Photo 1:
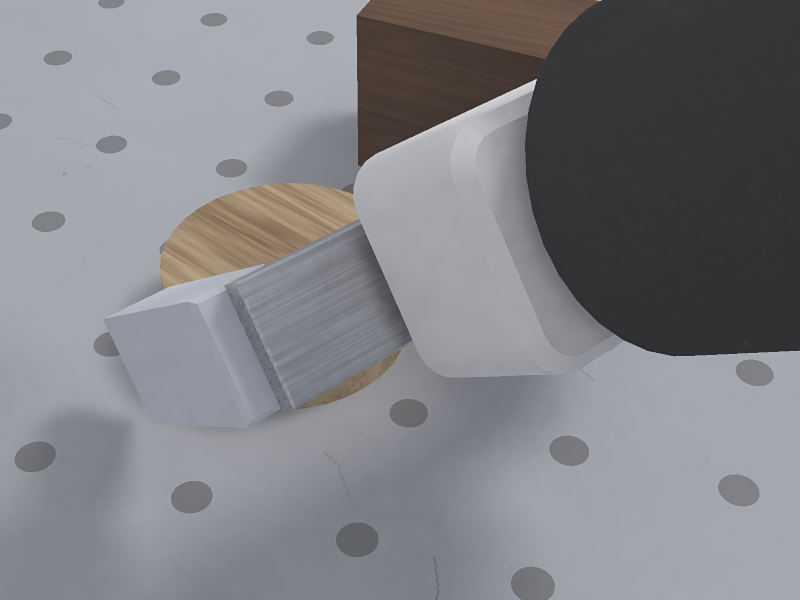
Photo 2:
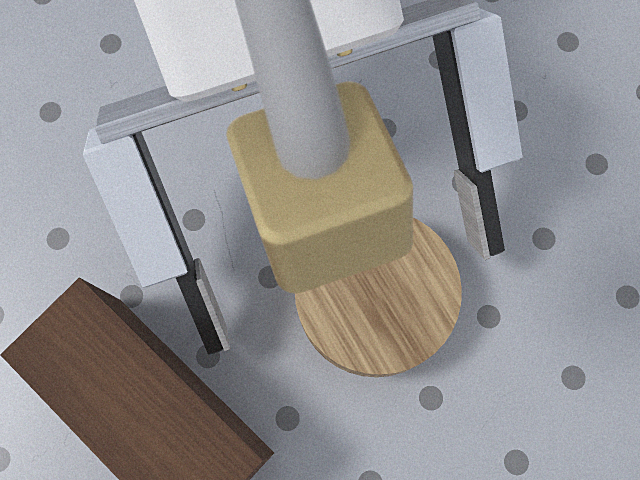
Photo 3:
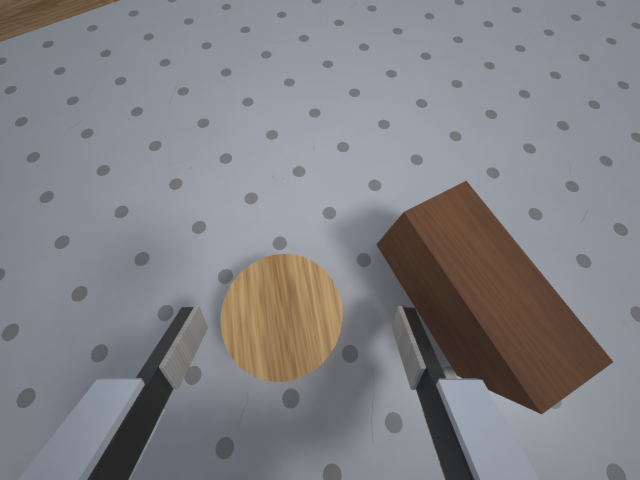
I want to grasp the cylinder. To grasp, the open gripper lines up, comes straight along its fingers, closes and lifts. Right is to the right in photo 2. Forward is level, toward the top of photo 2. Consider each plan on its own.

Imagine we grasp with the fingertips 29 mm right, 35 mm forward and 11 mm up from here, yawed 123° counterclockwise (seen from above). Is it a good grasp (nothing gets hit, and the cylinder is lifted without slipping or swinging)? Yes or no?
No

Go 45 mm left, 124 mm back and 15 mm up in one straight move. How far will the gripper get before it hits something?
About 12 mm

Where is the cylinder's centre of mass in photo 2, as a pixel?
[376, 294]

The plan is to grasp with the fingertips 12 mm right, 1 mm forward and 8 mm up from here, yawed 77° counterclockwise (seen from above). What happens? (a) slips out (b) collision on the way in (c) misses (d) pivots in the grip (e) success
a

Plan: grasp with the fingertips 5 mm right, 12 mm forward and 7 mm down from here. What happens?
It's held firmly, and lifts cleanly.

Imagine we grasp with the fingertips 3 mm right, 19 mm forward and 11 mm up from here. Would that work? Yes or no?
No

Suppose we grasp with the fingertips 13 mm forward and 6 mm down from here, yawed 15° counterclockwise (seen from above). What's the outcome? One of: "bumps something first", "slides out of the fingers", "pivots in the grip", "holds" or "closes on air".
holds

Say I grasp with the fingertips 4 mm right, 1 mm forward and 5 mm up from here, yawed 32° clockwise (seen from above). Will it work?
Yes.
